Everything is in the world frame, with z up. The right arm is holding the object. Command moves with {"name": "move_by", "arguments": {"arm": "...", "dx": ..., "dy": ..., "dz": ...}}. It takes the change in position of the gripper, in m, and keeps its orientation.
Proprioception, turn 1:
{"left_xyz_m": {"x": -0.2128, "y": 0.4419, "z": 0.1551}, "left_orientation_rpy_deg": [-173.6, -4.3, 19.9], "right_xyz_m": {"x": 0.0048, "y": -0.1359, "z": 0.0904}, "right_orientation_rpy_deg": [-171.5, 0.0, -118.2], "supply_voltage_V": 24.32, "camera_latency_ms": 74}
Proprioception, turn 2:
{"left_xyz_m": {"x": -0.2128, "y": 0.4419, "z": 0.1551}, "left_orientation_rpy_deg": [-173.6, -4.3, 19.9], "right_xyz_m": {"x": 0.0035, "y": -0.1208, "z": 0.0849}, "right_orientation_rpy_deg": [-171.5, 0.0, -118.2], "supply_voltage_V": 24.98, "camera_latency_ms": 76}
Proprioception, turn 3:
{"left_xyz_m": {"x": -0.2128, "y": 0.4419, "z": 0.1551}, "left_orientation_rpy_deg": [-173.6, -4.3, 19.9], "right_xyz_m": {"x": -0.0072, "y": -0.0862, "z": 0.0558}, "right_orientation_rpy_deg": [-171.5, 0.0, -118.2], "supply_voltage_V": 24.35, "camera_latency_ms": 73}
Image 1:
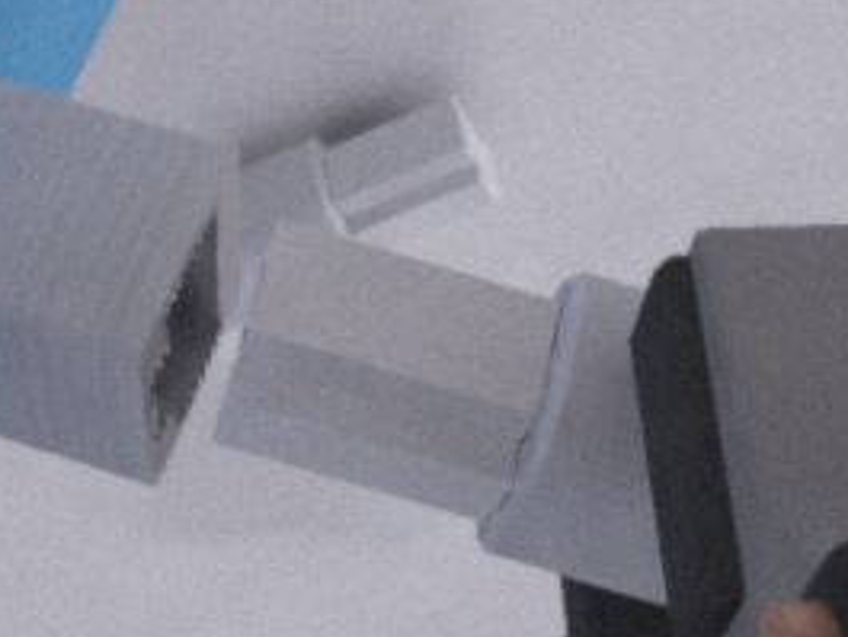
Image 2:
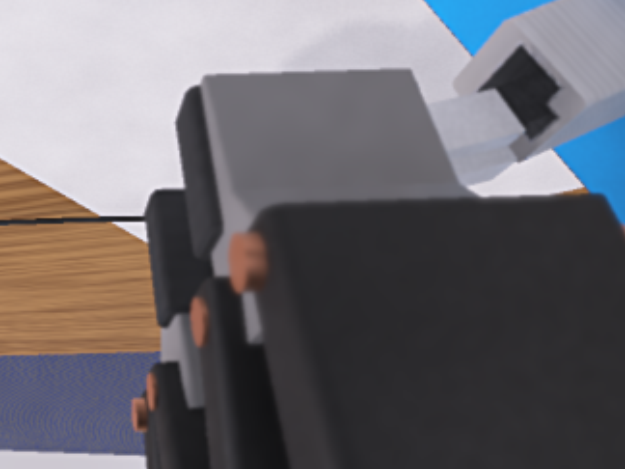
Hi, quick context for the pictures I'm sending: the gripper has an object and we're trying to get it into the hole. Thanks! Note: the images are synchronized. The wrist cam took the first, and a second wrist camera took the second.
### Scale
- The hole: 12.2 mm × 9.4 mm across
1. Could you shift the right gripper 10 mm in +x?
{"name": "move_by", "arguments": {"arm": "right", "dx": 0.0100, "dy": 0.0000, "dz": 0.0000}}
